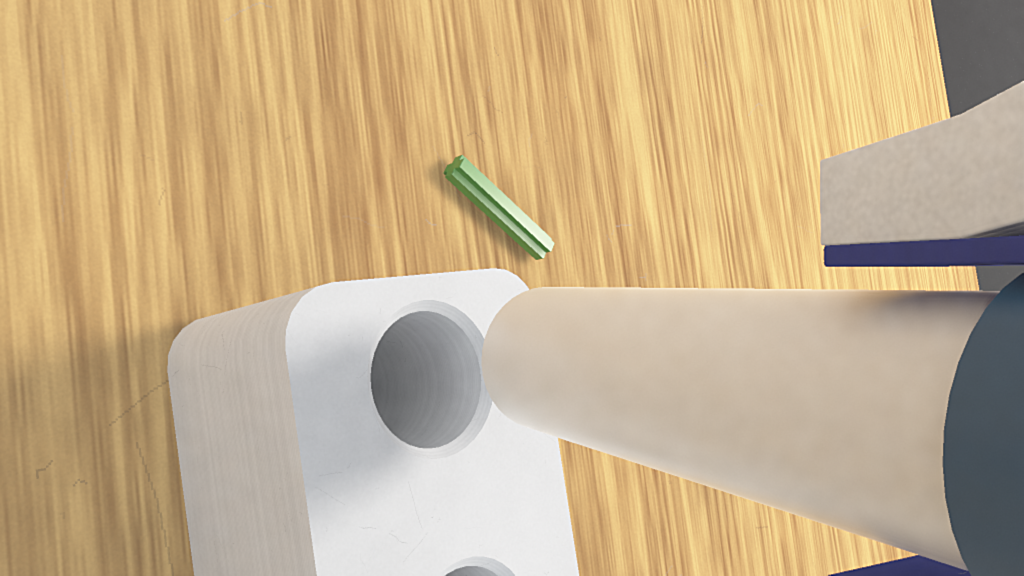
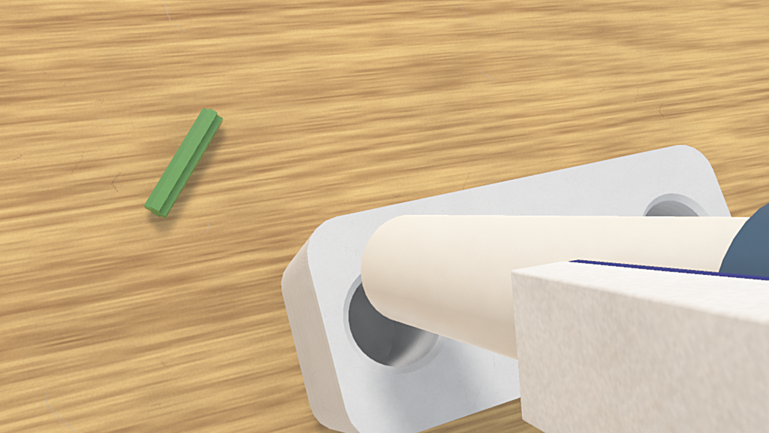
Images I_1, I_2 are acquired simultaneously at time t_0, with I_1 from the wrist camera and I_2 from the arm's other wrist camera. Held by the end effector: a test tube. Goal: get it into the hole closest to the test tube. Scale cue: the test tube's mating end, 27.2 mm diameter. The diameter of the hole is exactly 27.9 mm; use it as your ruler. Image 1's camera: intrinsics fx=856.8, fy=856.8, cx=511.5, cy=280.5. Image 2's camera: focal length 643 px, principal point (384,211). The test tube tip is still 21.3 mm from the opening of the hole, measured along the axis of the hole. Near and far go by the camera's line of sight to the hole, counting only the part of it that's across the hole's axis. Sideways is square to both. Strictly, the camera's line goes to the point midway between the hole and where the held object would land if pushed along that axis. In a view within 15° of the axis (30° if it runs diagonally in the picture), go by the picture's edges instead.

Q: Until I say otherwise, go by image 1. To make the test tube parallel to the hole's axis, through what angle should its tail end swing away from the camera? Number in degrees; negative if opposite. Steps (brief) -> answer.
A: If it were straight, the test tube would be seen about 44° from end-on
It's seen about 29° from end-on
Its tail end leans 44 - 29 = 15° toward the camera, so its tip points away from the camera
Final answer: 15
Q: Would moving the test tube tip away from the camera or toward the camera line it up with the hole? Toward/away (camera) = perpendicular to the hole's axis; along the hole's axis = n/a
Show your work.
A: Image 1: tip at (543,357), hole at (434,378)
Image 2: tip at (407,268), hole at (397,316)
Let g be the gap along the axis, d the offset away from image 1's camera, and s the offset downward in image 1
s ≈ -1.8 mm
In image 1 it looks 21.1 mm out along the axis: 0.6 g + 0.8 d + 0.01 s = 21.1
In image 2 it looks -10.5 mm across the axis (down is positive): -0.99 d + 0.14 s = -10.5
Solving: g = 21.4 mm, d = 10.4 mm
Final answer: toward
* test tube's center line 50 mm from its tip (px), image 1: (715,385)
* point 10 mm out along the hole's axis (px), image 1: (465,375)
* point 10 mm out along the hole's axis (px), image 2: (408,311)
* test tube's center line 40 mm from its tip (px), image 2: (503,283)
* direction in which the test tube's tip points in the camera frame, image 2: [-0.45, 0.00, 0.89]
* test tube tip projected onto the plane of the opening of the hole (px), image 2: (384,281)
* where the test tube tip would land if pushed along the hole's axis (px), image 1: (473,365)
